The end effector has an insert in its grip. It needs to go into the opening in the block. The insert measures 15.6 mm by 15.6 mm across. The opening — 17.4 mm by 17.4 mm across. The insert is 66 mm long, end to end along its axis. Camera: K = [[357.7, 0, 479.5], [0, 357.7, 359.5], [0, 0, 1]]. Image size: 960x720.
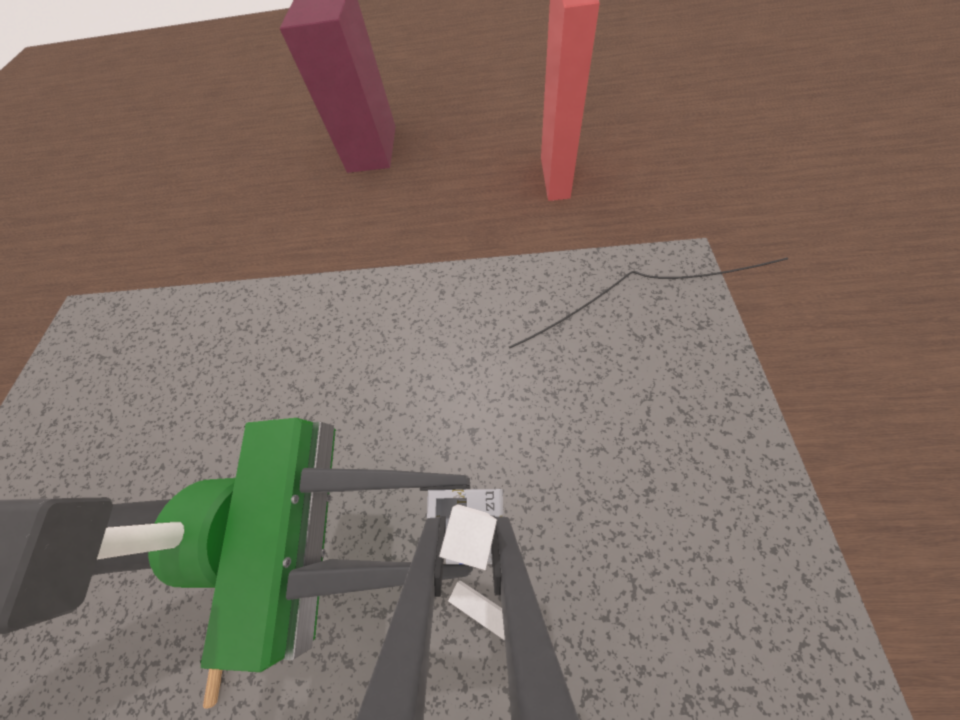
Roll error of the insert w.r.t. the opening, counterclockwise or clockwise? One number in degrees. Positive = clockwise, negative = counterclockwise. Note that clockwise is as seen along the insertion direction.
16

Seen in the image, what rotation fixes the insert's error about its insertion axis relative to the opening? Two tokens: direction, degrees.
anticlockwise 16

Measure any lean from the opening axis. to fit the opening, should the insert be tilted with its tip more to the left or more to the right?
right

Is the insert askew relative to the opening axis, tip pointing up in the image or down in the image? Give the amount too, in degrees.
down, 1°

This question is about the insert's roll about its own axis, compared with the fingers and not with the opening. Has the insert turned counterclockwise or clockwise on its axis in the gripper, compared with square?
clockwise

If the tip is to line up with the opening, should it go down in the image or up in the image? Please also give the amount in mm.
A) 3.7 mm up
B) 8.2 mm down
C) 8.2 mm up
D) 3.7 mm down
A

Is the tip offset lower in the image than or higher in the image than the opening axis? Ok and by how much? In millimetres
lower, 3.7 mm

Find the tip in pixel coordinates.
[468, 524]

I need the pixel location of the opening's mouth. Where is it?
[451, 515]

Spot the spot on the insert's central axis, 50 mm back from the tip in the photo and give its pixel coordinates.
[468, 533]

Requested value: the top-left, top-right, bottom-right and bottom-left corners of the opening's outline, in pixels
[435, 498], [467, 497], [467, 533], [435, 533]

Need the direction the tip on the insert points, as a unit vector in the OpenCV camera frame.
[-0.03, 0.36, 0.93]

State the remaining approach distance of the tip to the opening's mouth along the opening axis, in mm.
Unclear from nearly end-on: roughly 1 to 24 mm. A look from the side would help.

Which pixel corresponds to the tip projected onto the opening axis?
[447, 516]

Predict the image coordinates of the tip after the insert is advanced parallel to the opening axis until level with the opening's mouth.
[471, 523]
